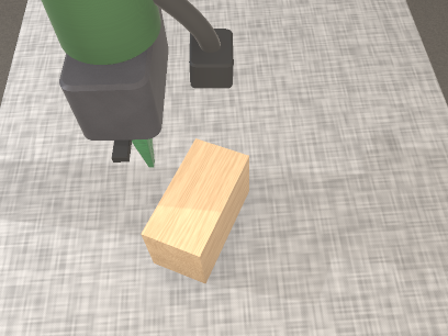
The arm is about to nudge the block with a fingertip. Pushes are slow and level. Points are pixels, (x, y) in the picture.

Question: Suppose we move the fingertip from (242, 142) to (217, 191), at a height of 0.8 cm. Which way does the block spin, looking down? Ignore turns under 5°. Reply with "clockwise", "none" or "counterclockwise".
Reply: none
